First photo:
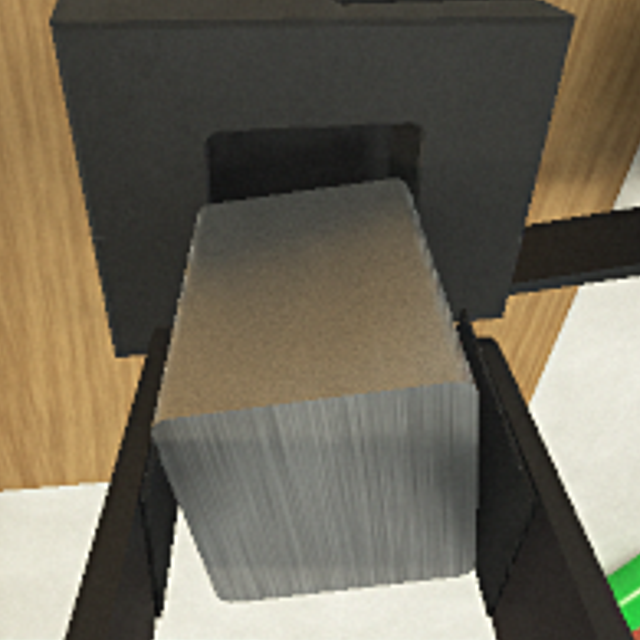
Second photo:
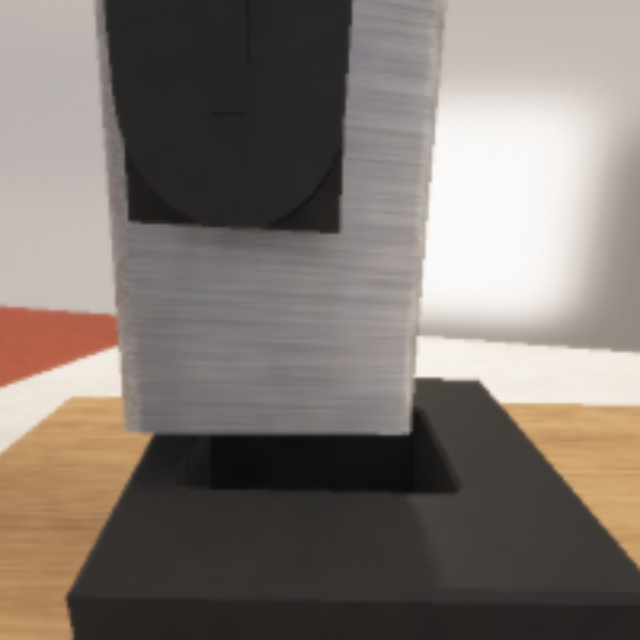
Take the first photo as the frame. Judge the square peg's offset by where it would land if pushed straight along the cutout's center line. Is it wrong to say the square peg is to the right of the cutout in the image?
Yes

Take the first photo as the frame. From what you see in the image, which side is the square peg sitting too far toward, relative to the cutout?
The left

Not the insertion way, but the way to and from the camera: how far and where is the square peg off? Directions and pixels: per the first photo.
7 mm too far from the camera

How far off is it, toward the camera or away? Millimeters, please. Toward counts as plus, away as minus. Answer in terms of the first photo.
-7 mm

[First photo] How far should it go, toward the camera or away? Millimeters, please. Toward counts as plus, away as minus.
+7 mm

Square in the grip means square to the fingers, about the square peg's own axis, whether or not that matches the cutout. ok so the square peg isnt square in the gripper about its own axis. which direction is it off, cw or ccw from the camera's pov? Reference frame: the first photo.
ccw

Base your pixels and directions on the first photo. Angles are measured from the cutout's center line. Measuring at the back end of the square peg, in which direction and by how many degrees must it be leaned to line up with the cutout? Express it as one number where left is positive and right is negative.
-9°

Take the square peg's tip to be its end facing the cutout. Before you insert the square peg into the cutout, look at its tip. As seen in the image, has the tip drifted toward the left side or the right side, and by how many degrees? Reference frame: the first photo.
The right side, 9 degrees

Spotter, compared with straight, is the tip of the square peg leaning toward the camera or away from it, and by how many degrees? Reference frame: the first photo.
Away from the camera, 4°

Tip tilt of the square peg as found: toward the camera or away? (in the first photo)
As found, the tip is tilted 4° away from the camera.

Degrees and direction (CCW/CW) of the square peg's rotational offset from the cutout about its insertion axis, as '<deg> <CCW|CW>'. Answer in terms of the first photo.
9 CCW

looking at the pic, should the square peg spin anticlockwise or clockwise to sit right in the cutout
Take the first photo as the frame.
clockwise

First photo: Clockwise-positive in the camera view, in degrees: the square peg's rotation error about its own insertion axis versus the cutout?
-9°
